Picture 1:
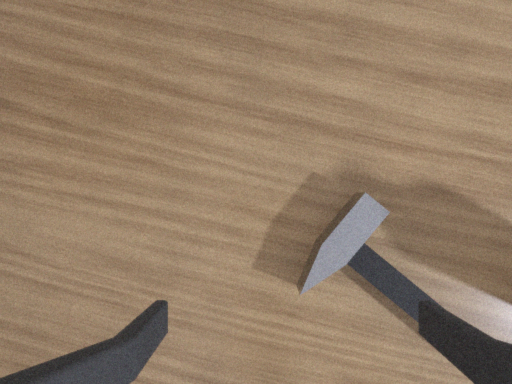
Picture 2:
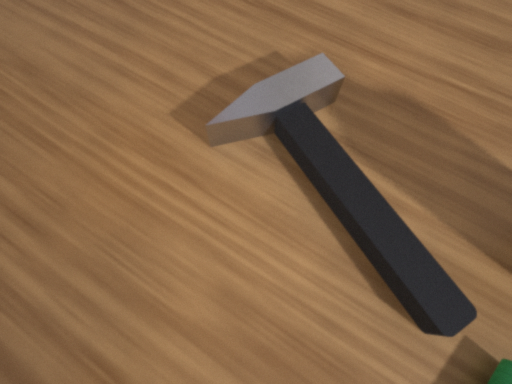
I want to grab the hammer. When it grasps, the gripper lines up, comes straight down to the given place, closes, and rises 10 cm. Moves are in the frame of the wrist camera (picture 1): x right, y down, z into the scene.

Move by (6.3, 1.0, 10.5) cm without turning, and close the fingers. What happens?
The fingers miss it, and close on air.

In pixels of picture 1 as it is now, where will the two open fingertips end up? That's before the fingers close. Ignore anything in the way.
(294, 269) and (421, 268)

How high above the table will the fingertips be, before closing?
4.1 cm
